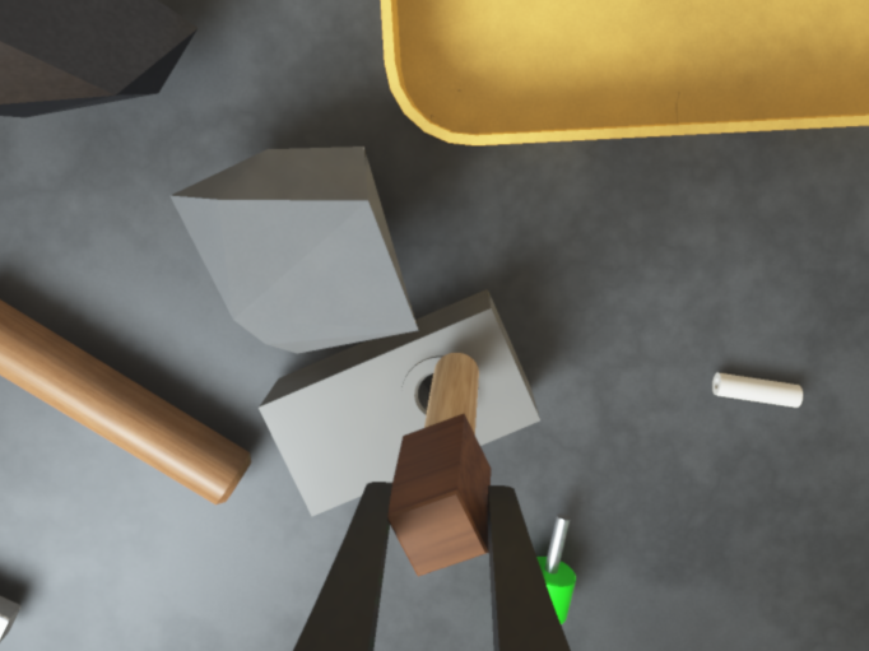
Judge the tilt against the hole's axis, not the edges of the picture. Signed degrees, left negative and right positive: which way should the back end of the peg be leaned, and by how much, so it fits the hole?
+3°
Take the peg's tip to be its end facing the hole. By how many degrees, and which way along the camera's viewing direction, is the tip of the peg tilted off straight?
9° toward the camera
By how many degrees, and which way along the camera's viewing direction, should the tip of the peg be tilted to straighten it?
9° away from the camera
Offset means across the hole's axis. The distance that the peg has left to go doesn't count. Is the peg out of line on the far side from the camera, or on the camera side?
On the camera side, 7.4 mm.
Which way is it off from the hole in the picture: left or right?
Right
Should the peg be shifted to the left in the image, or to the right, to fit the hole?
It should be shifted to the left.
